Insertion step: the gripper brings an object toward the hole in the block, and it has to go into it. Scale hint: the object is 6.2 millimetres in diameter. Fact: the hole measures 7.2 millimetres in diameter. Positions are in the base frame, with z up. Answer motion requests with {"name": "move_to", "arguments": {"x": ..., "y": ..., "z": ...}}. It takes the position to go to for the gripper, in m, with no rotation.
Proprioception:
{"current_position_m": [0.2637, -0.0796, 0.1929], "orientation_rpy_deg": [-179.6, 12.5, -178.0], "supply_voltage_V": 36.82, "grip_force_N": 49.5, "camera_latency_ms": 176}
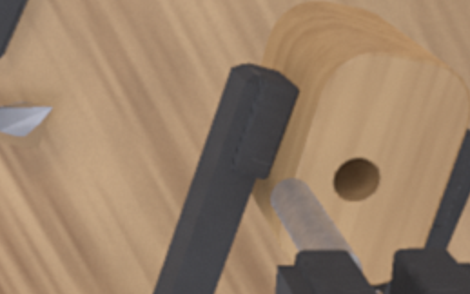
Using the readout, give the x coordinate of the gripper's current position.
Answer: 0.2637 m
